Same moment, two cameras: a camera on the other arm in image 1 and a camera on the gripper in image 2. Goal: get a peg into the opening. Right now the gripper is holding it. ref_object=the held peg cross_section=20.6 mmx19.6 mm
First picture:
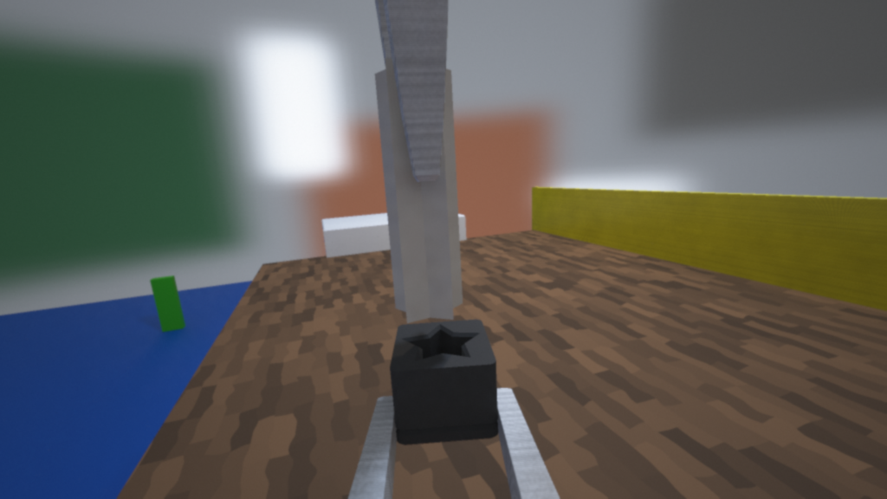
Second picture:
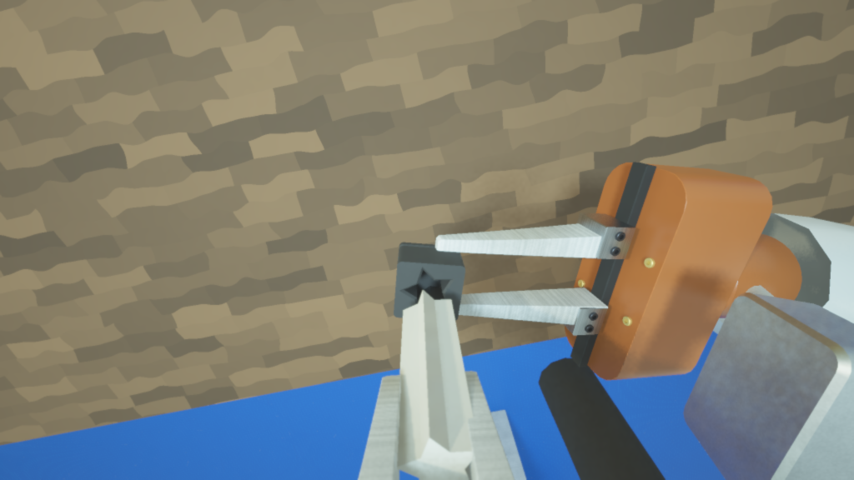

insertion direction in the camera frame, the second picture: [-0.03, -0.37, 0.93]
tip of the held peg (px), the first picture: [429, 309]
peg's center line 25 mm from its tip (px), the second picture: [431, 351]
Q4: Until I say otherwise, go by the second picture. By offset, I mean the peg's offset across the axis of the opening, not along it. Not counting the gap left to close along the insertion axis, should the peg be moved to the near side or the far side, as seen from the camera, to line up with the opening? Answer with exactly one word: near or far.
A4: near
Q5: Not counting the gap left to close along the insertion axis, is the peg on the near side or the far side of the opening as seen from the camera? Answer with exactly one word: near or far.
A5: far
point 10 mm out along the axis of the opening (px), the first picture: [439, 310]
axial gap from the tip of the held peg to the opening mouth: 1.04 cm
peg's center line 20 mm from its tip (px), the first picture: [425, 243]
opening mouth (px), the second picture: [428, 292]
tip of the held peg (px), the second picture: [429, 311]
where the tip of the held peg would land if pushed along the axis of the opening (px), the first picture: [431, 342]
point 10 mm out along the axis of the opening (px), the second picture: [429, 304]
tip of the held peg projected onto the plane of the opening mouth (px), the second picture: [428, 298]
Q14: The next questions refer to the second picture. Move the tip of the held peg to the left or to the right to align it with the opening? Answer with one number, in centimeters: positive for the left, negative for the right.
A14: -0.05
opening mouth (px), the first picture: [441, 341]
